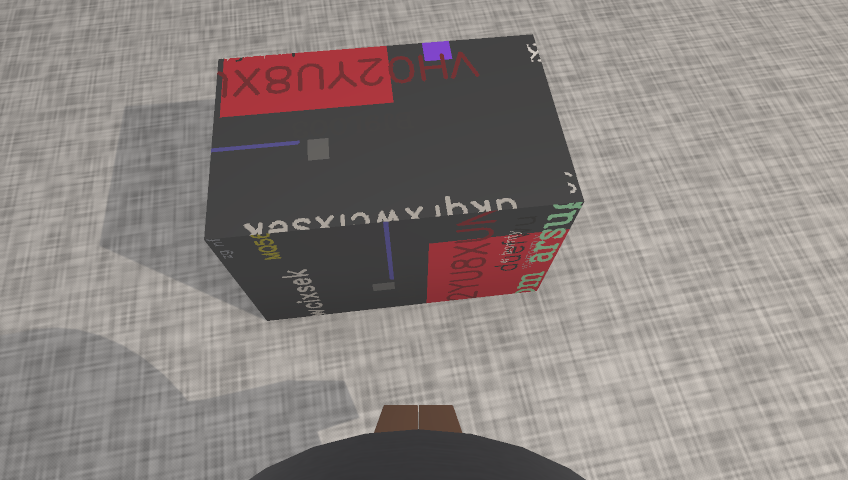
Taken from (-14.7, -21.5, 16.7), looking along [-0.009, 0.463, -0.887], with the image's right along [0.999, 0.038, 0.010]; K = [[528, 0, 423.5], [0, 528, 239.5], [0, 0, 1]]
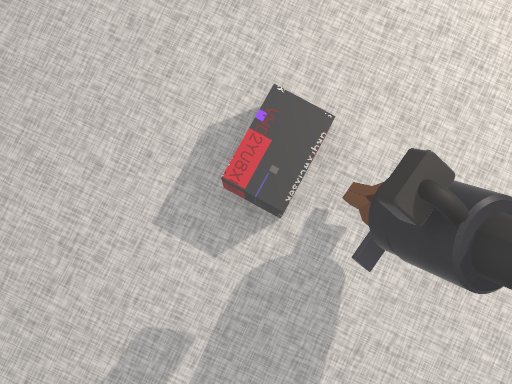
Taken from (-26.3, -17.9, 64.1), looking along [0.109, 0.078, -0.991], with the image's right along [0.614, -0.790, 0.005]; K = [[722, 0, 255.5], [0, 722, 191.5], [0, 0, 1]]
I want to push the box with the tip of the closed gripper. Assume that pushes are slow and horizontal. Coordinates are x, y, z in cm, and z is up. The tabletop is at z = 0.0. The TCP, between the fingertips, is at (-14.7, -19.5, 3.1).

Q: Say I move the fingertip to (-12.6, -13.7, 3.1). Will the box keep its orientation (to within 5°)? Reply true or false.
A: false

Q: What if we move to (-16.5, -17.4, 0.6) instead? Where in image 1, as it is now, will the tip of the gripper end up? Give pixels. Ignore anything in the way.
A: (364, 361)

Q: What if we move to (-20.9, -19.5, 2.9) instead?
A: (171, 415)
